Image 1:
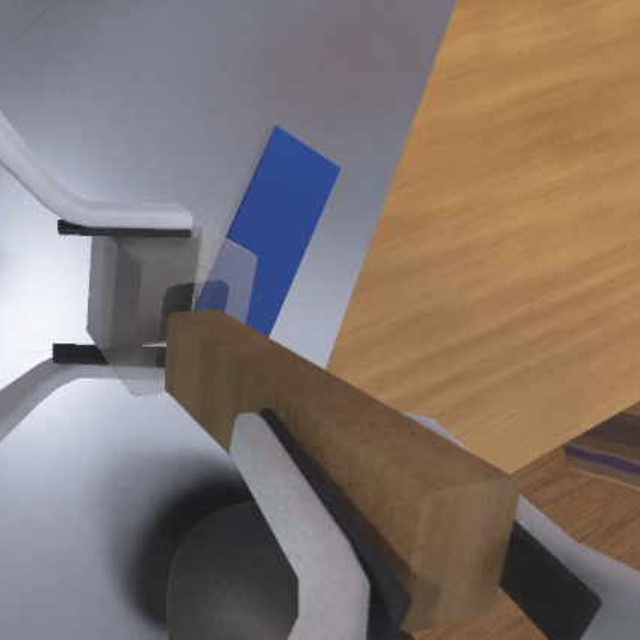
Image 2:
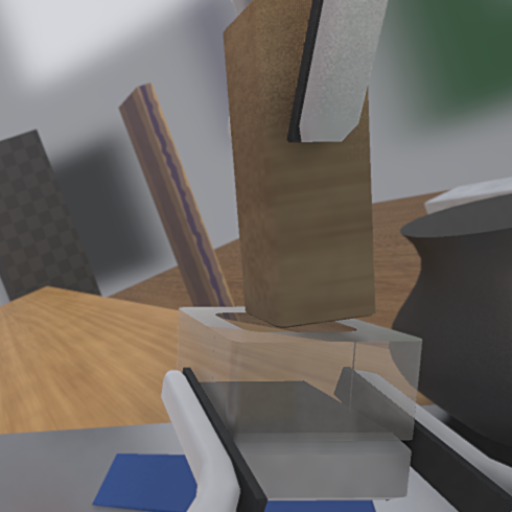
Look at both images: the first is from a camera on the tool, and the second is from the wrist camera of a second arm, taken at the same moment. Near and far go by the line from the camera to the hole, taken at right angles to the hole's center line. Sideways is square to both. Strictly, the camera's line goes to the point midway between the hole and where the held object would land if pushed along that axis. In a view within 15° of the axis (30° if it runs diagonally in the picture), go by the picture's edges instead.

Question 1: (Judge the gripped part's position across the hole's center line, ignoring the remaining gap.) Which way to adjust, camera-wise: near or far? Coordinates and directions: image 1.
Near.
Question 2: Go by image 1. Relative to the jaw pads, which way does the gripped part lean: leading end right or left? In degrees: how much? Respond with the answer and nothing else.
left, 10.9°
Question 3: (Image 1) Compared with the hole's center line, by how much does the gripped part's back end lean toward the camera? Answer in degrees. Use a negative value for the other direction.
6.6
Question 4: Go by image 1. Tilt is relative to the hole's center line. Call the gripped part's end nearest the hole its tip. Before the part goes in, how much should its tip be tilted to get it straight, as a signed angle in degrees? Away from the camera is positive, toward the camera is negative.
-6.6°
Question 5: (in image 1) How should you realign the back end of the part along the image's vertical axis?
Tilt it down
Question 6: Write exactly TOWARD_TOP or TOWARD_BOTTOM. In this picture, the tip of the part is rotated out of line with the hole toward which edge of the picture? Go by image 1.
TOWARD_BOTTOM
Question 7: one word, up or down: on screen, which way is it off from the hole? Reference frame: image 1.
down
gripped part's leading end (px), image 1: [191, 350]
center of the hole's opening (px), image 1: [191, 327]
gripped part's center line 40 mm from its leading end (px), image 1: [404, 514]
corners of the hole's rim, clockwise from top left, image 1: [164, 285], [230, 278], [216, 365], [154, 373]
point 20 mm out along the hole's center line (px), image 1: [270, 397]
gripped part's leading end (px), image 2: [305, 313]
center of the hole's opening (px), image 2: [280, 321]
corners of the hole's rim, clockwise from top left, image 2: [210, 312], [305, 311], [365, 331], [248, 332]
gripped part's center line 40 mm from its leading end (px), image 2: [289, 48]
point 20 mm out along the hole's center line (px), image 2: [287, 194]
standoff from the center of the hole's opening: 1.2 mm
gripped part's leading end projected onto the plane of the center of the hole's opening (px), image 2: [304, 321]
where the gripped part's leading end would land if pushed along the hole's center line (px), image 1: [188, 346]
